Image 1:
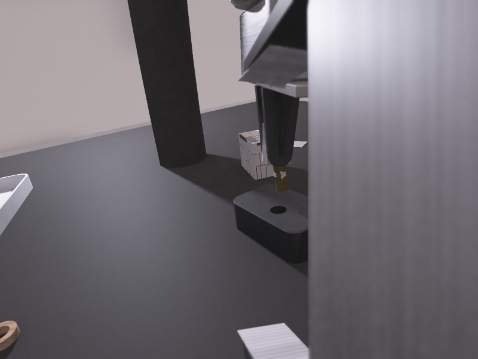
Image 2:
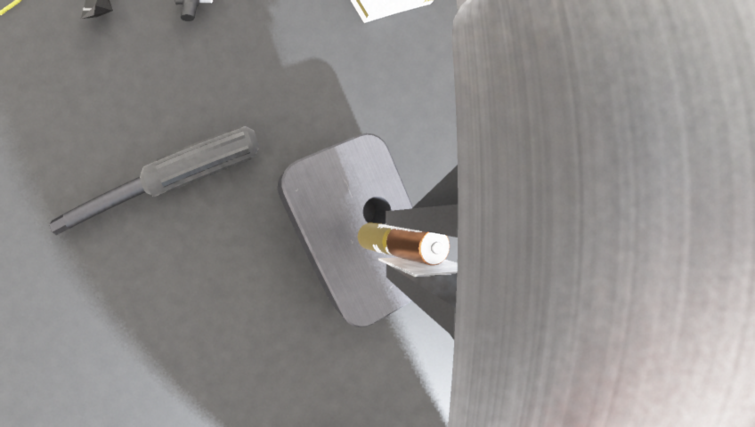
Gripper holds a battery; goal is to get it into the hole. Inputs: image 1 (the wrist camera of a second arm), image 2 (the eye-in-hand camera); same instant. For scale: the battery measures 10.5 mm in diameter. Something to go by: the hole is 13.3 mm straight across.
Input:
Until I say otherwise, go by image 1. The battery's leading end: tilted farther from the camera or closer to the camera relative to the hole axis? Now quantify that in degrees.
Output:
Farther, 1°

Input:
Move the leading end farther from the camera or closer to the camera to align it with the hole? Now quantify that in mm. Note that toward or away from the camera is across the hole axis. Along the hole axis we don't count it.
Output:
Closer, 11.5 mm

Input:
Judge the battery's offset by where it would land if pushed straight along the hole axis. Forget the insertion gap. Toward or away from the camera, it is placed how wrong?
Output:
Too far away from the camera

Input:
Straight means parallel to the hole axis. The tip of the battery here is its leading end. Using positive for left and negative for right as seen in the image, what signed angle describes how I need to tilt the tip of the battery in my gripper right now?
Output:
5°

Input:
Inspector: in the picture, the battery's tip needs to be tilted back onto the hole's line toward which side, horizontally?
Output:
Left

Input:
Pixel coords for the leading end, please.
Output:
[283, 189]

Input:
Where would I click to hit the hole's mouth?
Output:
[278, 209]

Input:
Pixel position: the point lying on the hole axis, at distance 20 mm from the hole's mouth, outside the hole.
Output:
[277, 186]

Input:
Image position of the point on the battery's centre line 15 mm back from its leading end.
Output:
[280, 172]

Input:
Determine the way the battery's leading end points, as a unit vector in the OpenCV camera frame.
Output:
[0.20, 0.90, 0.38]

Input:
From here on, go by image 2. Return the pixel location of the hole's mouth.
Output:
[377, 211]

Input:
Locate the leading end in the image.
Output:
[369, 236]

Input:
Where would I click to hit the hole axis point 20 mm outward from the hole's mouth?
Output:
[395, 212]

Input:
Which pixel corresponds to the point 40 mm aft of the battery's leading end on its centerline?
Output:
[427, 246]

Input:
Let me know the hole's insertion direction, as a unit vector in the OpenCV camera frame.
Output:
[-0.37, 0.01, 0.93]

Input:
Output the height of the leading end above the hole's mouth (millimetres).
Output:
12.3 mm

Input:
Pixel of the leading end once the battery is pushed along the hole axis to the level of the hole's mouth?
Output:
[359, 234]

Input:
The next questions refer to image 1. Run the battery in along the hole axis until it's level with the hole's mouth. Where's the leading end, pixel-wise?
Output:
[283, 202]

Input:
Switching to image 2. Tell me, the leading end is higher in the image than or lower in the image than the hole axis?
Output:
Lower
